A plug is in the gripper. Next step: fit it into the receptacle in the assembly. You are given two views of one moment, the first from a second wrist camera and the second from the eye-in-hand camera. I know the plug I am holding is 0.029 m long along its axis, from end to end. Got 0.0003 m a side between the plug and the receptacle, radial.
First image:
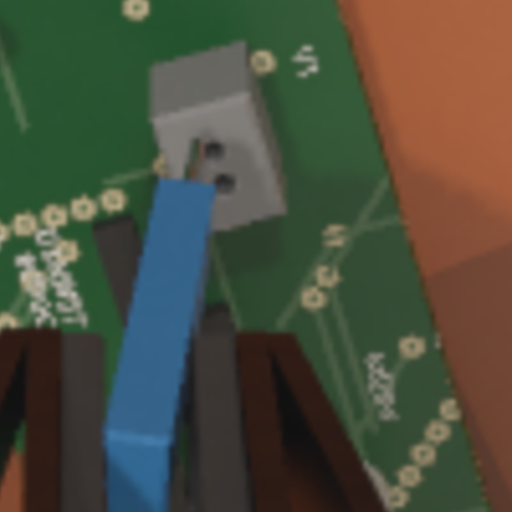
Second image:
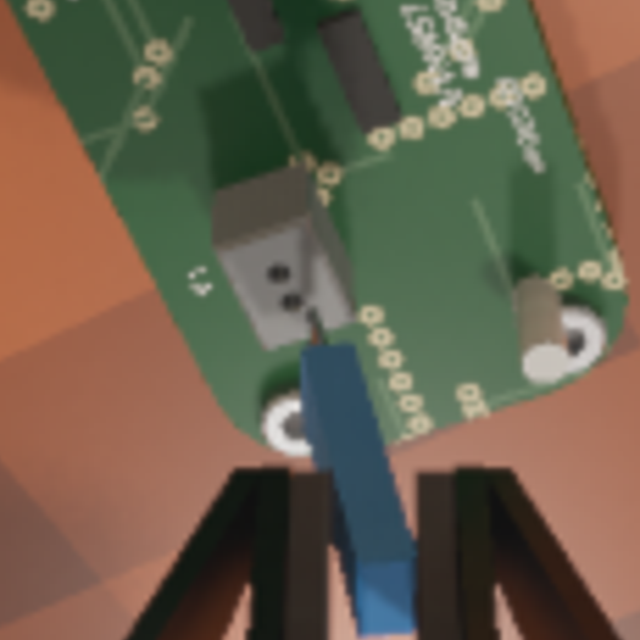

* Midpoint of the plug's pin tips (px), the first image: (195, 162)
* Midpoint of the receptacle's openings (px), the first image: (219, 169)
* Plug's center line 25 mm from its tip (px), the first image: (143, 435)
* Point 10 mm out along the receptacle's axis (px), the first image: (223, 260)
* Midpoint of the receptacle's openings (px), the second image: (285, 288)
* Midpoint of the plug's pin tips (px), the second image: (312, 329)
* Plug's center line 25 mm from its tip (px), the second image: (376, 559)
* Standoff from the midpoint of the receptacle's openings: 2.3 mm
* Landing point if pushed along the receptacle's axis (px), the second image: (311, 309)
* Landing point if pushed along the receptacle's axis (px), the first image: (195, 143)

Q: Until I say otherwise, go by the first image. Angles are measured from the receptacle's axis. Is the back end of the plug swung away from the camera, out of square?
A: Yes

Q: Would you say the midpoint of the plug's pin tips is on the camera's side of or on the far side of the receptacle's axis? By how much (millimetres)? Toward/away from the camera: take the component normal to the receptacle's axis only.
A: Camera's side, 2.0 mm

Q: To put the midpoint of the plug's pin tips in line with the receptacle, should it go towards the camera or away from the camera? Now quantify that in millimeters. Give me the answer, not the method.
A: Away, 2.0 mm

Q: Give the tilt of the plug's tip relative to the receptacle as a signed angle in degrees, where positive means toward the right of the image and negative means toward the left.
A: +7°

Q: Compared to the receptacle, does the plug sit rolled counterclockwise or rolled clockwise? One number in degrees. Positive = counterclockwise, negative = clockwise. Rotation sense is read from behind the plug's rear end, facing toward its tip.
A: -20

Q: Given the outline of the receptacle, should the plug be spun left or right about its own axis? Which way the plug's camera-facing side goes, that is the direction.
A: Left

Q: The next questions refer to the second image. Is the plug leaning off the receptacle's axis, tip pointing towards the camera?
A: No
